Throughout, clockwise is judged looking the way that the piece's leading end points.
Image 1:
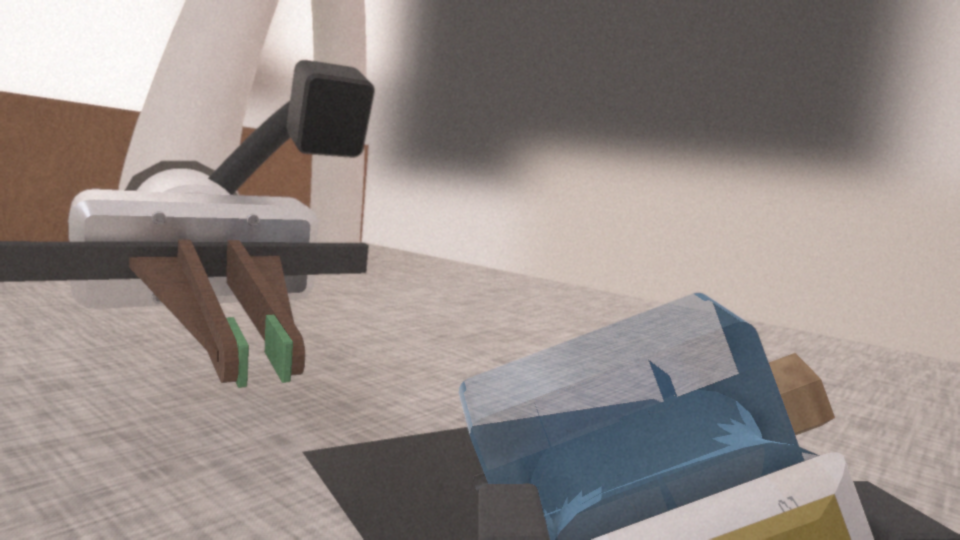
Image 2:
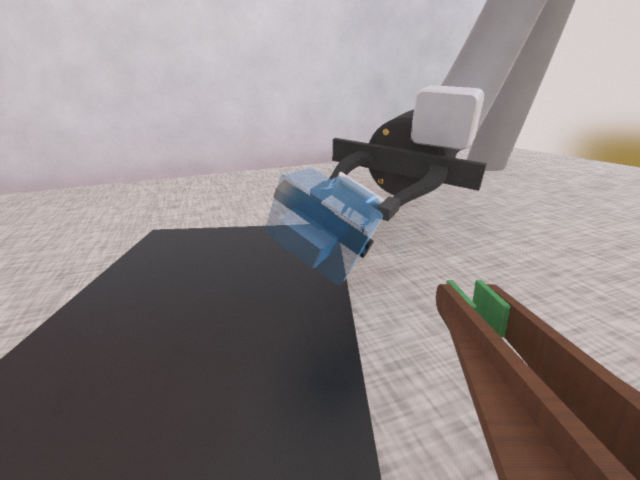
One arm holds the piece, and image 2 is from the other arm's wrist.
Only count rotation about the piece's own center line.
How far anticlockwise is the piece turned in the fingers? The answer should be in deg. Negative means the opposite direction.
20
